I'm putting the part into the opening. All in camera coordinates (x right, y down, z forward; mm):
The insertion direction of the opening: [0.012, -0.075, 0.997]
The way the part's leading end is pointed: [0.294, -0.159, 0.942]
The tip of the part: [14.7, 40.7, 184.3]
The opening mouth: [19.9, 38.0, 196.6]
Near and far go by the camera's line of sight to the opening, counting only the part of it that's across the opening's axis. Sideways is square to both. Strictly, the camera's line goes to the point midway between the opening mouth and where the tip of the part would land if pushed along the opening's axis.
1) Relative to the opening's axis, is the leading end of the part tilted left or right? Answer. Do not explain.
right

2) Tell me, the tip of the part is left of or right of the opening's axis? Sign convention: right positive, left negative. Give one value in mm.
-5.4

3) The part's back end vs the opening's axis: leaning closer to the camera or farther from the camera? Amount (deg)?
0°
